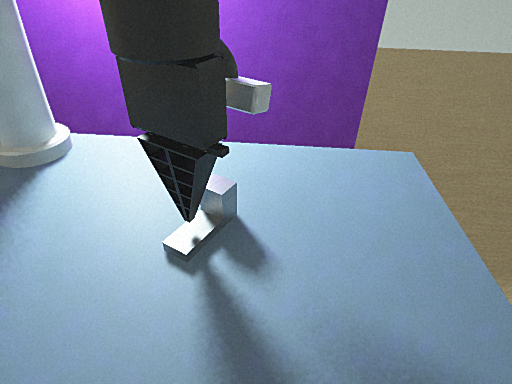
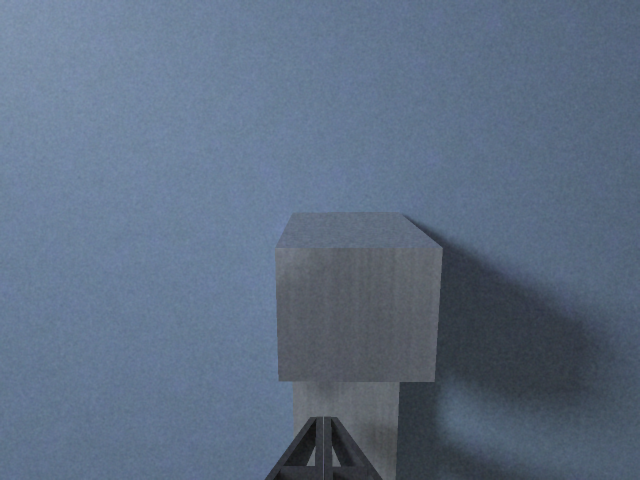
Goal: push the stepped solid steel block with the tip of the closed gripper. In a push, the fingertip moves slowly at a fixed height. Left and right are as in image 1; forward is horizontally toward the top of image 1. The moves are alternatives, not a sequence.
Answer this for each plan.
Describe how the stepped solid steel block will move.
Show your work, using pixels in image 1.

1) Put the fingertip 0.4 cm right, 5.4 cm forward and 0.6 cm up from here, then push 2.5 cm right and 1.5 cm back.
Center of mass: (210, 212)
Path: (201, 180) to (224, 189)
Looking along the push, its line passes 2.6 cm left of the center of mass.
Pushing on the left turns it clockwise.
Answer: It slides, and turns clockwise by about 25° (seen from above).

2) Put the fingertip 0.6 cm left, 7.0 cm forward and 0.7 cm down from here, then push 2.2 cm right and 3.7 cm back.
Center of mass: (210, 212)
Path: (195, 181) to (211, 203)
Looking along the push, its line passes 0.8 cm left of the center of mass.
Pushing on the left turns it clockwise.
Answer: It slides, and turns clockwise by about 15° (seen from above).

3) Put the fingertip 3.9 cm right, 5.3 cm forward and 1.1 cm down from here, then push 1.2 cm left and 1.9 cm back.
Center of mass: (210, 212)
Path: (235, 194) to (223, 205)
The line of the push goes through the center of mass.
That leaves almost no lever to turn it.
Answer: It slides along with almost no turn.

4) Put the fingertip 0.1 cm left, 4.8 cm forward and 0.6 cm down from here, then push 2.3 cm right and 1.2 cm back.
Center of mass: (210, 212)
Path: (196, 193) to (217, 201)
Looking along the push, its line passes 1.9 cm left of the center of mass.
Pushing on the left turns it clockwise.
Answer: It slides, and turns clockwise by about 25° (seen from above).
